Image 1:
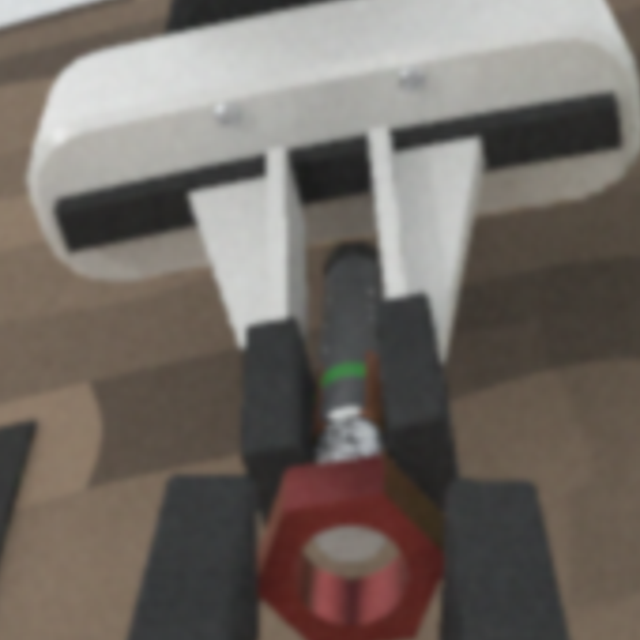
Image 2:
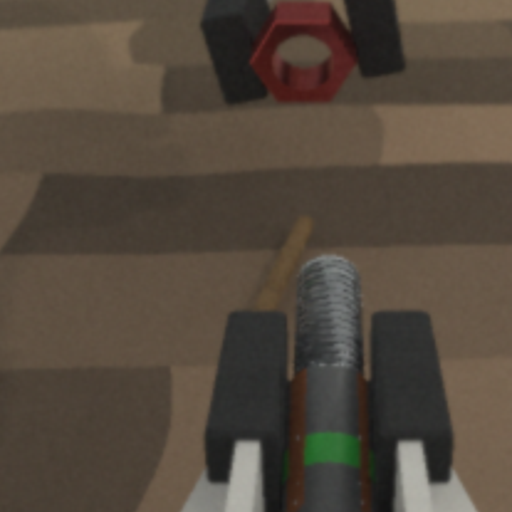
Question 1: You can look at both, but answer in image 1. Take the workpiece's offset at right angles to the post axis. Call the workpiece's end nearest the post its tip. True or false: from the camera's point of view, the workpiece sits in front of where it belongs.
True
